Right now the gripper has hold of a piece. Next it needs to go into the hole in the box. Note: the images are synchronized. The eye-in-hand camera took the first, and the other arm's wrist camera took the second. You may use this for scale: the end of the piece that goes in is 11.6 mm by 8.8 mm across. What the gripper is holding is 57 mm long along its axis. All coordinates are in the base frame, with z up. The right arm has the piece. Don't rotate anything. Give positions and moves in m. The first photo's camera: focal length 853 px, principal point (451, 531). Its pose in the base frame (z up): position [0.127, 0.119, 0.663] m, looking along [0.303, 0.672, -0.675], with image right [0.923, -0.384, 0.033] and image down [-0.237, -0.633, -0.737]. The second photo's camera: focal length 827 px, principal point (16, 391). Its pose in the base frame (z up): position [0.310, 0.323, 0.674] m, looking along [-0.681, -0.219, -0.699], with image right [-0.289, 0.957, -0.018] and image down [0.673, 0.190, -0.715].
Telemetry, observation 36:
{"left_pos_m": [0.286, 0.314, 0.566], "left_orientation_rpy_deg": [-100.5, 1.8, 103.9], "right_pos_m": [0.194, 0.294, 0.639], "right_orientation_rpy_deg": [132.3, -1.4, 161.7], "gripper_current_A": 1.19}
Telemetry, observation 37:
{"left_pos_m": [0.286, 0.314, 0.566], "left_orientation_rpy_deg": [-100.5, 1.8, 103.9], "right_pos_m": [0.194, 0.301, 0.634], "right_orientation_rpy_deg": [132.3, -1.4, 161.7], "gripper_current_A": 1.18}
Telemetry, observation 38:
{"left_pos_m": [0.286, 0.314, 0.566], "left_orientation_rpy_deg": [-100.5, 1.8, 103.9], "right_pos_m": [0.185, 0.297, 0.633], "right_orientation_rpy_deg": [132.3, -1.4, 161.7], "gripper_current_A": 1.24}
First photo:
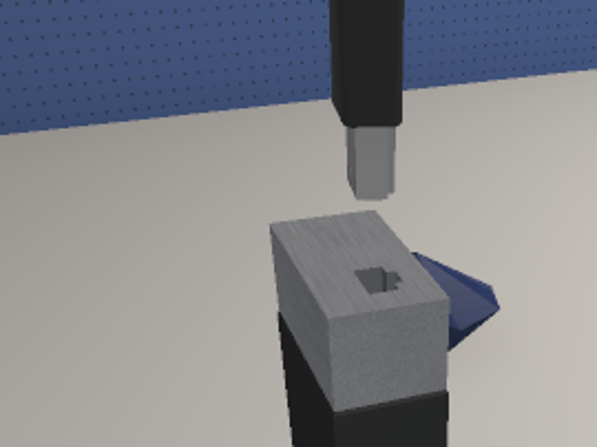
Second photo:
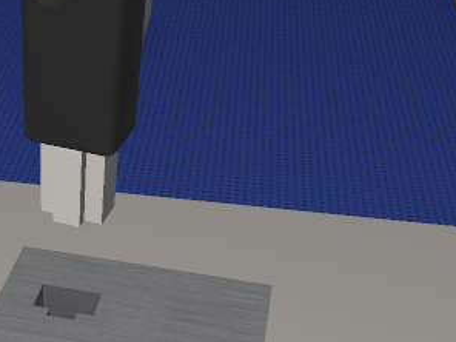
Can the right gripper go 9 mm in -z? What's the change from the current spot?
[0.000, 0.000, -0.009]

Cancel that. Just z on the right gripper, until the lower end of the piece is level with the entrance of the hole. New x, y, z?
[0.185, 0.297, 0.613]
